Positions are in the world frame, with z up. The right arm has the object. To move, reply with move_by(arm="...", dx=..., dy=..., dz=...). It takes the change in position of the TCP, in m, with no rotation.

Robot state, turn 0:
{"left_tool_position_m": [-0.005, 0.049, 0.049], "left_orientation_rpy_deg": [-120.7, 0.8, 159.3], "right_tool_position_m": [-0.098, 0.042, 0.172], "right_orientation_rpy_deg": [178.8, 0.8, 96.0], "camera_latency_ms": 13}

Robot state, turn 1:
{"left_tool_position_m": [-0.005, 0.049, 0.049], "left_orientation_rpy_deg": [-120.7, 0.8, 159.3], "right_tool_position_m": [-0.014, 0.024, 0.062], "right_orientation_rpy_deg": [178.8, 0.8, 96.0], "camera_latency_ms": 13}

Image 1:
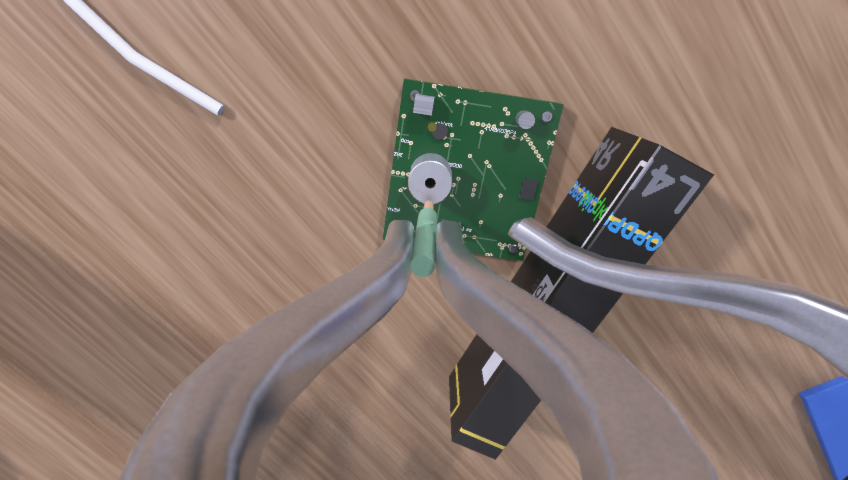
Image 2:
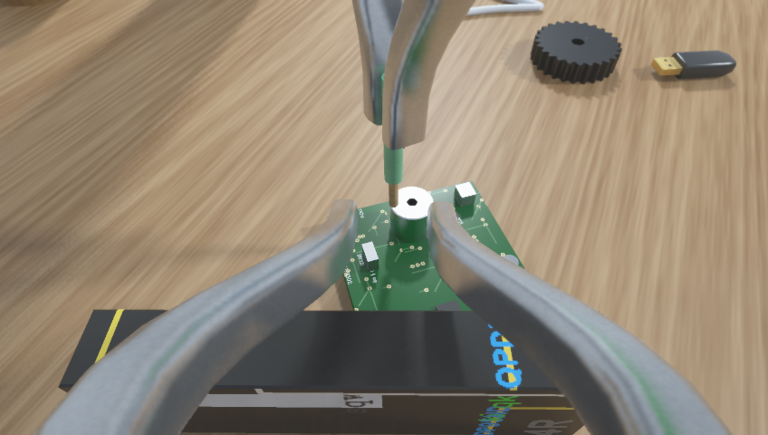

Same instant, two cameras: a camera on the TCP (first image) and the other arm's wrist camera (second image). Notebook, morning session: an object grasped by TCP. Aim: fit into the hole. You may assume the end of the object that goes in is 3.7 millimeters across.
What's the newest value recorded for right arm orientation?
[178.8, 0.8, 96.0]
